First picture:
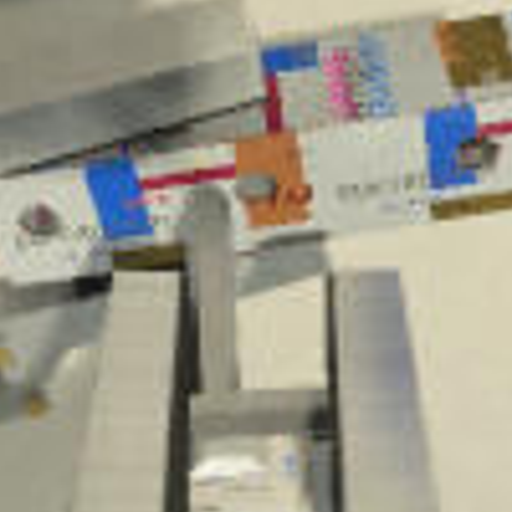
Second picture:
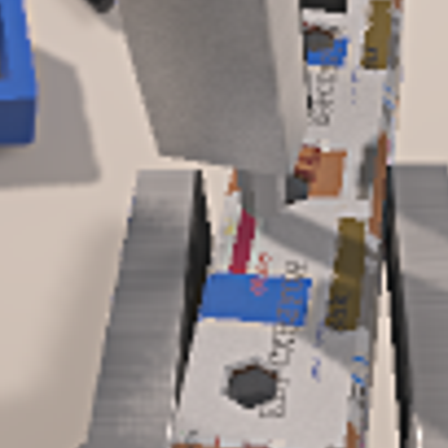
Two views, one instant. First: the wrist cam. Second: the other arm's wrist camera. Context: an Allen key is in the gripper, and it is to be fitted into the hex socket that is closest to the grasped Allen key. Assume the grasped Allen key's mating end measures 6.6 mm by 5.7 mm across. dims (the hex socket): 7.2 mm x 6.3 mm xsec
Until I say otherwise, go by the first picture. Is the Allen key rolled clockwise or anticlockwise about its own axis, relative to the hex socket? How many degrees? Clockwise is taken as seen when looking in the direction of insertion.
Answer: Can't tell exactly from this view: somewhere between 31° clockwise and 3° clockwise. A closer look or another angle would help.
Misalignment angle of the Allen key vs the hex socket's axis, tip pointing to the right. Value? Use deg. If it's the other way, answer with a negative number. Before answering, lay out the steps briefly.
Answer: Tip at (209, 200)
30 mm back along its center line: (213, 352)
If it were straight, that would be at (215, 351)
The difference has a component of 1.8 px to the left
At about 7.51 px/mm, that's 1.8 / 7.51 = 0.2 mm
Its rear end leans asin(0.2 / 30) = 0° that way
=> 0
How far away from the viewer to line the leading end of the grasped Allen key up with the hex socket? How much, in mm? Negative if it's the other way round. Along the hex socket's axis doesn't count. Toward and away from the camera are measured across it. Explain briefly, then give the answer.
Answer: The first picture: tip at (209, 200), hex socket at (254, 191)
The second picture: tip at (263, 204), hex socket at (287, 185)
Let g be the gap along the axis, d the offset away from the first picture's camera, and s the offset to the right in the first picture
s ≈ -7.1 mm
In the first picture it looks 0.9 mm out along the axis: 0.67 g + 0.74 d + 0.02 s = 0.9
In the second picture it looks -2.6 mm out along the axis: 0.67 g - 0.24 d + 0.71 s = -2.6
Solving: g = 3.1 mm, d = -1.4 mm
=> 1.4
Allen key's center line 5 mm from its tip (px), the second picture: (261, 181)
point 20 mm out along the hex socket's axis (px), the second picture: (280, 87)
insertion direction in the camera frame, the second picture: [-0.01, 0.77, 0.64]
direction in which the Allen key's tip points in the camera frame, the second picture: [-0.01, 0.76, 0.65]
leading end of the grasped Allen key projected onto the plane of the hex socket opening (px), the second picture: (265, 218)
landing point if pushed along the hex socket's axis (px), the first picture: (208, 187)
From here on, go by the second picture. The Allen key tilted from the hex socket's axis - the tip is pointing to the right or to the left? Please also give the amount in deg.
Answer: Can't tell exactly from this view: somewhere between 6° left and 22° right. I'd look again from closer, or from another side.
